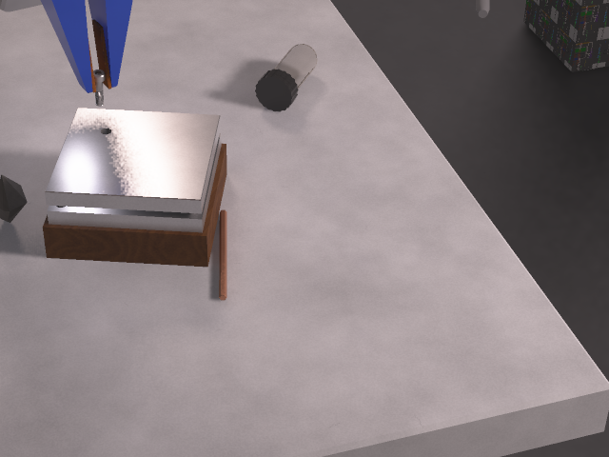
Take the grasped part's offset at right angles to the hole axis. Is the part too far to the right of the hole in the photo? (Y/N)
N
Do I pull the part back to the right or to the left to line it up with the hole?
right
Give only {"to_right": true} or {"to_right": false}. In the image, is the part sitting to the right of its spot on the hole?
{"to_right": false}
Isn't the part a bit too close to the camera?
No
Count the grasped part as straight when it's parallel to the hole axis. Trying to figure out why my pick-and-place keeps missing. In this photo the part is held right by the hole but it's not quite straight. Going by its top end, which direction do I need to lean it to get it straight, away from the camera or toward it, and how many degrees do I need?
Away from the camera, 8°
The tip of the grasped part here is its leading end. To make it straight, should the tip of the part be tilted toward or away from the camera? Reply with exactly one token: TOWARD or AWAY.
TOWARD
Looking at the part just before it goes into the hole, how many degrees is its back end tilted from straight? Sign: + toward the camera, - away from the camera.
+8°
